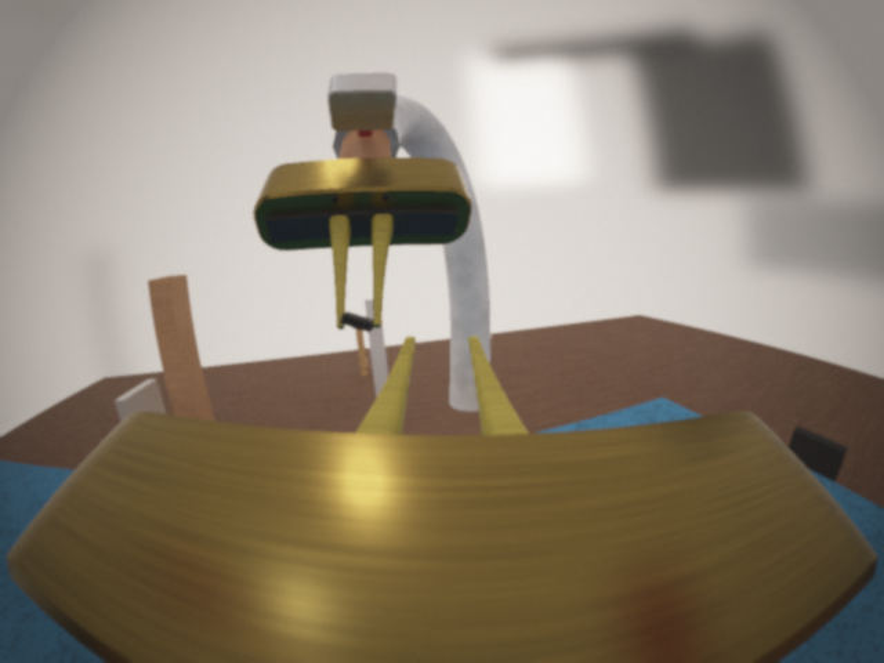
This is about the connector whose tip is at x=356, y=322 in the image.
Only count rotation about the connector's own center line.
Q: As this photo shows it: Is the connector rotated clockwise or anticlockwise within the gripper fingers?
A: clockwise
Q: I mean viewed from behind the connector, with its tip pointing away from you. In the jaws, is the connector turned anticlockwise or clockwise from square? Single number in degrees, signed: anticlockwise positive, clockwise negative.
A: 20
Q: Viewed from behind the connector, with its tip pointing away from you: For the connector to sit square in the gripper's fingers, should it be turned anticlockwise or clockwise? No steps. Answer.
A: clockwise
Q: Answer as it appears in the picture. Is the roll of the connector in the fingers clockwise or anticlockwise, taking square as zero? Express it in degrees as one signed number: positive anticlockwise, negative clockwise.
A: -20
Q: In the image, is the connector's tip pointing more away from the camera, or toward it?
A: toward
